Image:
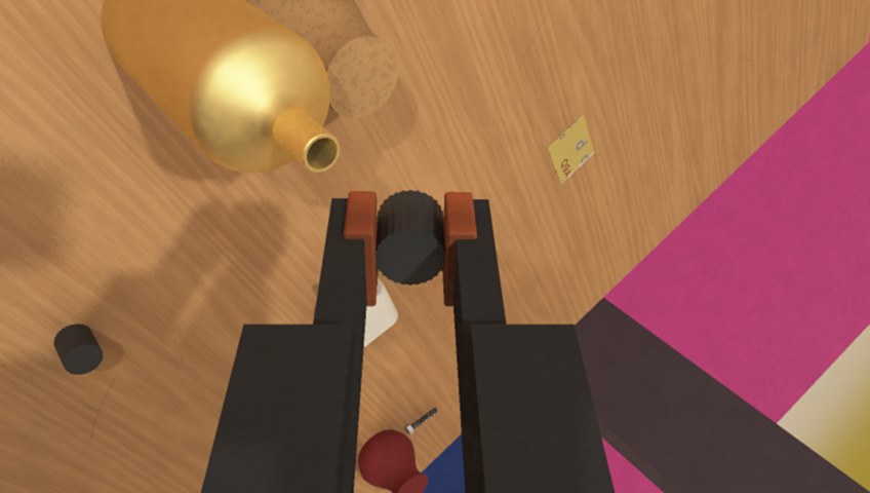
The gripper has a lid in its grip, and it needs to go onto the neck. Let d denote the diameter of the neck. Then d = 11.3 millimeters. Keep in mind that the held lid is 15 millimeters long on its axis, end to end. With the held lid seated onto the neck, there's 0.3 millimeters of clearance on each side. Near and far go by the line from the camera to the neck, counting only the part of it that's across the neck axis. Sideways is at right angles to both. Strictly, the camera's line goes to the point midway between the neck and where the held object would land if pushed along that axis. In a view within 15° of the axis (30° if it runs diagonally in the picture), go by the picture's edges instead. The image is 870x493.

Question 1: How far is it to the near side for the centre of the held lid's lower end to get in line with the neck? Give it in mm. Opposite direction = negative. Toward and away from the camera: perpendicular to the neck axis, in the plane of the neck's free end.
-1.3
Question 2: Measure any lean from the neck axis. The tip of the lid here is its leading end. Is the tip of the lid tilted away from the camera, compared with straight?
Yes
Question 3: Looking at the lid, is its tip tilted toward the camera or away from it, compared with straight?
away
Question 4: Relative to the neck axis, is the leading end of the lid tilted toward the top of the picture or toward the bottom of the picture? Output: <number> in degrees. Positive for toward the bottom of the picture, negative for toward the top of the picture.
-27.2
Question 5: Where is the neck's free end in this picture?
(322,153)
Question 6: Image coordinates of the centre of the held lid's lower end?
(410,217)
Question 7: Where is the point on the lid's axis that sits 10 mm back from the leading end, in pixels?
(410,244)
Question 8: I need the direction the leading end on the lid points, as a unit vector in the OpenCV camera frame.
[-0.03, -0.62, 0.78]
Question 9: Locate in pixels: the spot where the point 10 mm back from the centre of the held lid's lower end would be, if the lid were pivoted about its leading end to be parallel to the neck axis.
(436,238)
